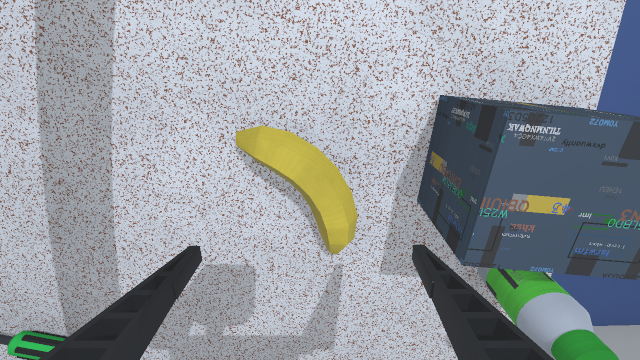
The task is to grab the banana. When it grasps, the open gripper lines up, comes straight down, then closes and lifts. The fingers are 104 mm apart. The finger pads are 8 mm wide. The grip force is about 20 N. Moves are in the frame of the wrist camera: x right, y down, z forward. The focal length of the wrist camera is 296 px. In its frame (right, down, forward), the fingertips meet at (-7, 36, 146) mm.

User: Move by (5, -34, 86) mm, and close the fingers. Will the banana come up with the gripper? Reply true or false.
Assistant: true

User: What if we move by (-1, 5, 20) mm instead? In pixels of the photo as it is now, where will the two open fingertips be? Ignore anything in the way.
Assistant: (213, 252) and (399, 251)

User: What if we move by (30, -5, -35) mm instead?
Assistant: (242, 262) and (522, 260)

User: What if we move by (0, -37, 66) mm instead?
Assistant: (238, 179) and (383, 178)
